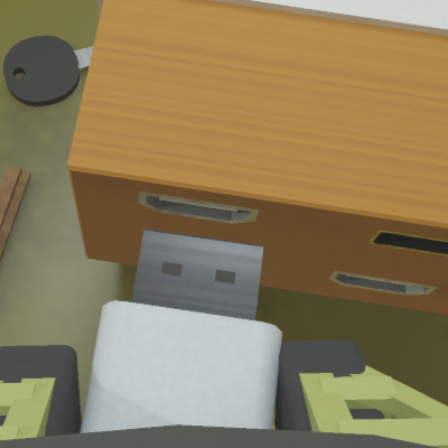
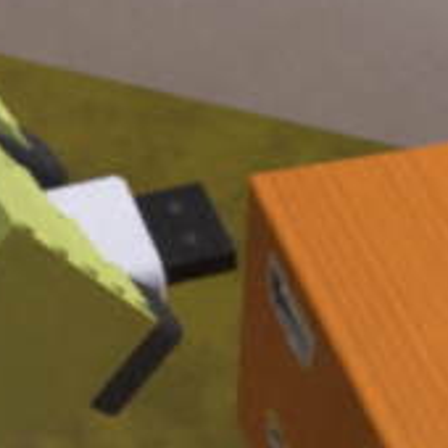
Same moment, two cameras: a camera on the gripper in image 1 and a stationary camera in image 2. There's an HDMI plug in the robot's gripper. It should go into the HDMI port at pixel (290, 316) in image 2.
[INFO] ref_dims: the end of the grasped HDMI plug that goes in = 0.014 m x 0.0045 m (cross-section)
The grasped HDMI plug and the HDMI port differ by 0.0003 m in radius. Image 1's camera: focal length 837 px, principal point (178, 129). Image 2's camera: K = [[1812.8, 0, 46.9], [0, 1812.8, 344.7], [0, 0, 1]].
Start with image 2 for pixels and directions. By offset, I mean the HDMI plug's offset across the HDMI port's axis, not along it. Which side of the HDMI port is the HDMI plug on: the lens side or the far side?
the lens side

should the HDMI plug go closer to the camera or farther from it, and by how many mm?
farther from the camera, 11.7 mm

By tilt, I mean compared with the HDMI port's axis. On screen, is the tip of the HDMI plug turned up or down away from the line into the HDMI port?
up

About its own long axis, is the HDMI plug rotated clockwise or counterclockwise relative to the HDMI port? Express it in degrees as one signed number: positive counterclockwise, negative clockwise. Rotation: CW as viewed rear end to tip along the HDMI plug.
+3

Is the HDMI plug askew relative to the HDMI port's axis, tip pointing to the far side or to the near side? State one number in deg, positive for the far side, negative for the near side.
-3

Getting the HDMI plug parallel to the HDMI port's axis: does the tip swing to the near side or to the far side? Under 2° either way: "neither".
Far side

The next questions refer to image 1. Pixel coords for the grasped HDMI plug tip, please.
(203, 241)

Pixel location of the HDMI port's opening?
(197, 209)

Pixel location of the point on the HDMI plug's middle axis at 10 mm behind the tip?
(191, 326)

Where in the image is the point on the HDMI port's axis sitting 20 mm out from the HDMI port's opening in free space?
(176, 352)

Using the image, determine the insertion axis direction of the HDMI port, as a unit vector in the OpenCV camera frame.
[0.15, -0.89, 0.42]

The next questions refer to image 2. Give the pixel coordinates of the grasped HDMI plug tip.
(220, 230)

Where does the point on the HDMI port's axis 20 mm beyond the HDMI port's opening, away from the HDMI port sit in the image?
(130, 345)

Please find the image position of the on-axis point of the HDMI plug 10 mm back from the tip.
(135, 249)

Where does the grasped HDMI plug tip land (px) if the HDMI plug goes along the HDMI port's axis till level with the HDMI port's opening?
(301, 217)

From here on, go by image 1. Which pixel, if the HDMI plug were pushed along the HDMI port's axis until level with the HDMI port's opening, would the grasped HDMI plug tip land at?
(213, 166)

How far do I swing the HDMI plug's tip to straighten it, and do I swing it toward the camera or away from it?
4°, away from the camera

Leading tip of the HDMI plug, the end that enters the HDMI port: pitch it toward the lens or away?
Away
